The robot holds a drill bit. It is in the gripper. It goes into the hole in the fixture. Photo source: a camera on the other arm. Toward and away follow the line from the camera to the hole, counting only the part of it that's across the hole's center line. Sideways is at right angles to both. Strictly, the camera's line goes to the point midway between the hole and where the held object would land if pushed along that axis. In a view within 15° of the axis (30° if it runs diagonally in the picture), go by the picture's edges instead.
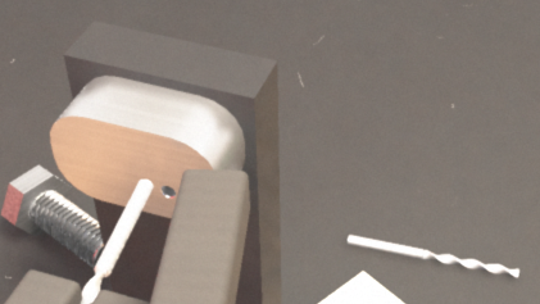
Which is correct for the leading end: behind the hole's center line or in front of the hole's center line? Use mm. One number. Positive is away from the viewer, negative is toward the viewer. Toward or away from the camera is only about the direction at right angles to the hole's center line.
-8
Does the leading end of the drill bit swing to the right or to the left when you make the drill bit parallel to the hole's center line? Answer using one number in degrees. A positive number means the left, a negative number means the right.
-5
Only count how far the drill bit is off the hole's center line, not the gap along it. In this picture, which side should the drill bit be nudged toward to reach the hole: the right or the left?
It should be nudged toward the right.
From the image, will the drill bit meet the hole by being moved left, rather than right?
No
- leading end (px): [146, 183]
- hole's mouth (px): [168, 191]
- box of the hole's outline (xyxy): [161, 186, 175, 197]
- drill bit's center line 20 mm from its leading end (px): [109, 256]
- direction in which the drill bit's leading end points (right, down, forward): [0.19, -0.67, 0.72]
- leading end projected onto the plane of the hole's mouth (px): [162, 160]
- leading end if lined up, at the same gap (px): [153, 214]
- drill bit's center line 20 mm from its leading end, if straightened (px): [99, 253]
